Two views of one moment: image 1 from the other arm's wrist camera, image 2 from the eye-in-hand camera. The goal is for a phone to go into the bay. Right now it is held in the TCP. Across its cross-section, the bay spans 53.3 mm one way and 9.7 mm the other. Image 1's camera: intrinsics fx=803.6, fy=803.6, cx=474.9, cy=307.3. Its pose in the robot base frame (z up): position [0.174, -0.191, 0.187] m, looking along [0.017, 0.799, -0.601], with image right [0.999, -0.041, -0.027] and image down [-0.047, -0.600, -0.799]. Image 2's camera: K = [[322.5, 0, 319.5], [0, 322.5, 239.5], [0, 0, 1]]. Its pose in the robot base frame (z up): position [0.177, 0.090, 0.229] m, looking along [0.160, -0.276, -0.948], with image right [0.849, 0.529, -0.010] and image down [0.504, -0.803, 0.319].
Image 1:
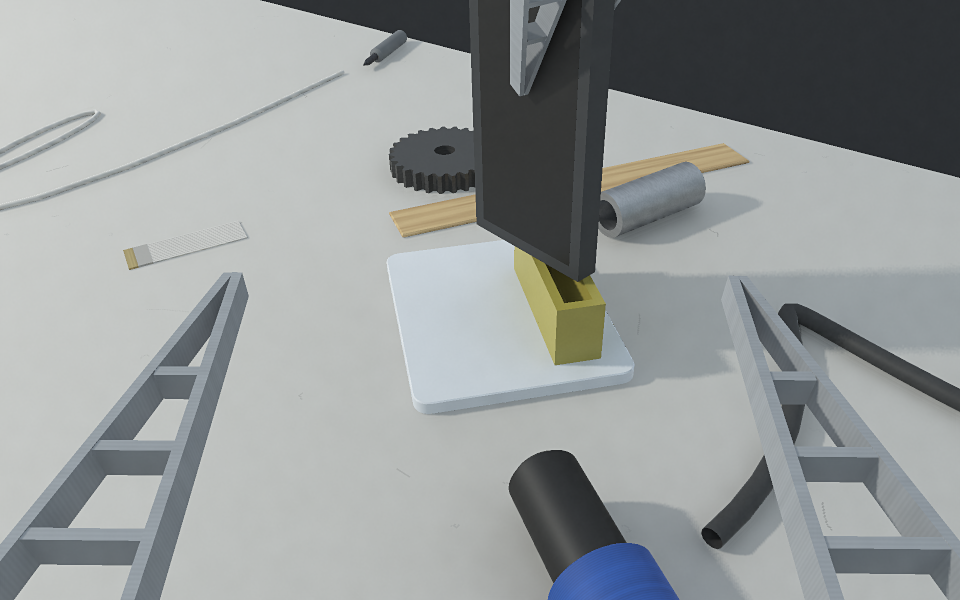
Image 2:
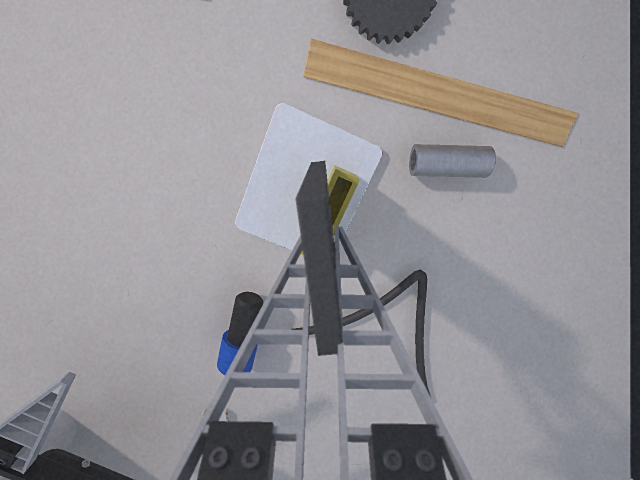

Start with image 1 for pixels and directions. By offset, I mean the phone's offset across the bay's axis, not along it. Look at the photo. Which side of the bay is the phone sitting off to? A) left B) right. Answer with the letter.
A
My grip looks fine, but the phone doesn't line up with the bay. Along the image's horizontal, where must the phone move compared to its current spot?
To the right of it.
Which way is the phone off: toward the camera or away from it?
Away from the camera, 5.3 mm.
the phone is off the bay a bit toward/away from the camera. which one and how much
away, 5.3 mm
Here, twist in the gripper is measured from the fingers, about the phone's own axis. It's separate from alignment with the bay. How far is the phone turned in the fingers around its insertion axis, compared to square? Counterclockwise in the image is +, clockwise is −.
7.0°
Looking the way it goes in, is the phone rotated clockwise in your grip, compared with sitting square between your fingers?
No
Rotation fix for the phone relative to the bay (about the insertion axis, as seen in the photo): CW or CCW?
CW
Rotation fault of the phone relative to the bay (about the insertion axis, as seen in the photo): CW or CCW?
CCW
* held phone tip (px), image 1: x=532, y=248
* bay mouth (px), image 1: x=556, y=257
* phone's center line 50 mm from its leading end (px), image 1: x=535, y=118
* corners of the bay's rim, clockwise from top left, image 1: x=525, y=221, x=549, y=218, x=592, y=299, x=564, y=303
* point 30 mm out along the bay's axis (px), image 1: x=559, y=182
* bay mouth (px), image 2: x=328, y=217
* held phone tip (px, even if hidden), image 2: x=323, y=203
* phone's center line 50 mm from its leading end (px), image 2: x=322, y=225
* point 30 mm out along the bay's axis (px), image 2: x=328, y=231
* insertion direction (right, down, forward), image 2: [0.01, -0.32, 0.95]
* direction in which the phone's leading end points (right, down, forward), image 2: [0.01, -0.32, 0.95]
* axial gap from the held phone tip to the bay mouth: 0.2 mm
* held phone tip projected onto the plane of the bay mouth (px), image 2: x=323, y=203
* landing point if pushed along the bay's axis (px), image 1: x=532, y=249
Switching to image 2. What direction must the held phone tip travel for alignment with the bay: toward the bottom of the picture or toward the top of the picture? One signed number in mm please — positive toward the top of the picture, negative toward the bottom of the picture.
-9.5
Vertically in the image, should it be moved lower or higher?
Lower
